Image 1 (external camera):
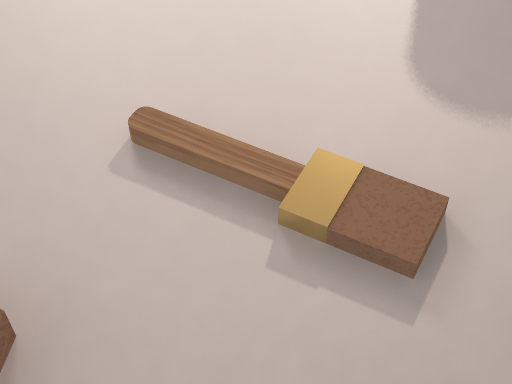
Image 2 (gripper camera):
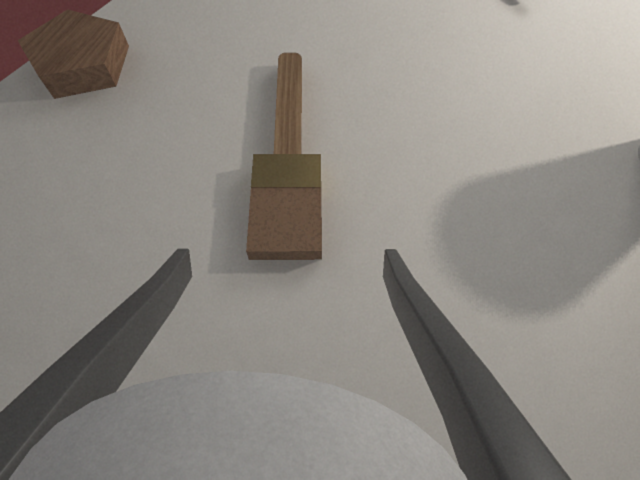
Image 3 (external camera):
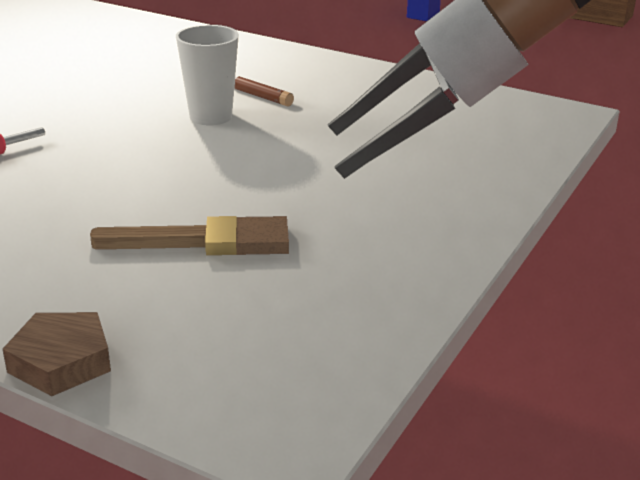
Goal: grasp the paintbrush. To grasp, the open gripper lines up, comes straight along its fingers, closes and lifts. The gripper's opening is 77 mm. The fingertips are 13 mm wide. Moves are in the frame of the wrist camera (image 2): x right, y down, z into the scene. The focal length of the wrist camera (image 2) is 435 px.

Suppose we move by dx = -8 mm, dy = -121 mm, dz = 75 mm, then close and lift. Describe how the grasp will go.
The fingers miss it, and close on air.

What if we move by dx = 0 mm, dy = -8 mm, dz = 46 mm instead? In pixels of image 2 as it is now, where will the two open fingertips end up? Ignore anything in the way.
[218, 241] and [370, 242]

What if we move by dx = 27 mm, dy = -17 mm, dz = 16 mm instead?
[264, 221] and [439, 222]

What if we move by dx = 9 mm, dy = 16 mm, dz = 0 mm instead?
[213, 303] and [406, 303]

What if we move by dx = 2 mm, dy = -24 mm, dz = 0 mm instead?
[196, 202] and [389, 203]
